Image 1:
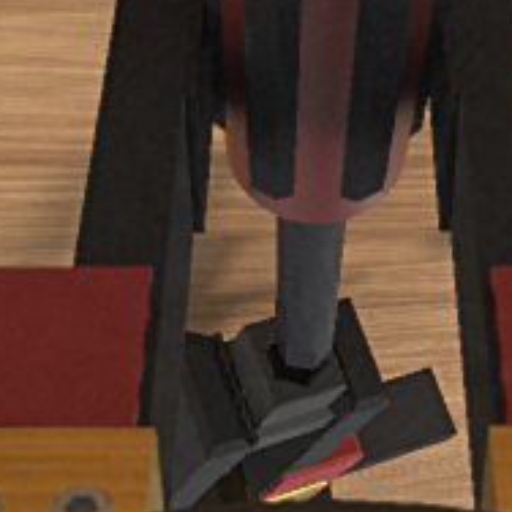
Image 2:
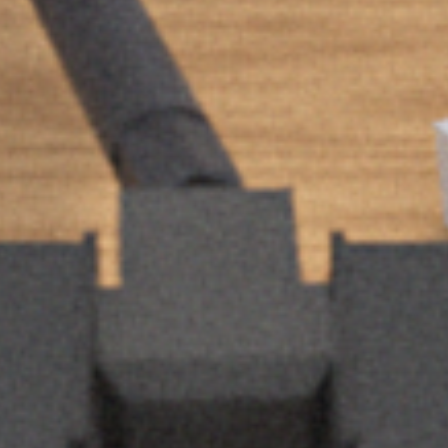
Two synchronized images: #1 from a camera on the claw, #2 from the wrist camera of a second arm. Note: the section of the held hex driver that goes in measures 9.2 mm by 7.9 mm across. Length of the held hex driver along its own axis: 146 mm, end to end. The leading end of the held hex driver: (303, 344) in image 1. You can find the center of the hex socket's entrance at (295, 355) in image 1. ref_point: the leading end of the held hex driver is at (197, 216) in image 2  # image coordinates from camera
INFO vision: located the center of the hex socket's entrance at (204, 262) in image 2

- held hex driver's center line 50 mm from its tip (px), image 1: (311, 219)
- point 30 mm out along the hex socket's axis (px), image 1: (348, 293)
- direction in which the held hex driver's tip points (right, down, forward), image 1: [-0.04, 0.51, 0.86]
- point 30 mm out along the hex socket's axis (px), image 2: (191, 51)
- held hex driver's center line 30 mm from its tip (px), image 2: (111, 51)
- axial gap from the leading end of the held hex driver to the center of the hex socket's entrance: 5.9 mm
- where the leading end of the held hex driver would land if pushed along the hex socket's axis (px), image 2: (200, 262)
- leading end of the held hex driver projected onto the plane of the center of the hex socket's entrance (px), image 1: (294, 356)
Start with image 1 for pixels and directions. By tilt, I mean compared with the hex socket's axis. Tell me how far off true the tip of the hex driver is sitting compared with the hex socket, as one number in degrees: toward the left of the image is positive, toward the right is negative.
-14°
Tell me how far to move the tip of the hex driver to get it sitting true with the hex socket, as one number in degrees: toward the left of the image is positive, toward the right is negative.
14°
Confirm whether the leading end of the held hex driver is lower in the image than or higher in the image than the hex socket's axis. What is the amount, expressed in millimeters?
lower, 0.2 mm
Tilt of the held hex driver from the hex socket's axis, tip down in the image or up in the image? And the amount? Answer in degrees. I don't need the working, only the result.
down, 1°
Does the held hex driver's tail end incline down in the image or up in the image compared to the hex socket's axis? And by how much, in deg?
up, 1°
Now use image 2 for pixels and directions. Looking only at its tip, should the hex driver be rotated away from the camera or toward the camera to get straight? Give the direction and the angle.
Away from the camera, 5°
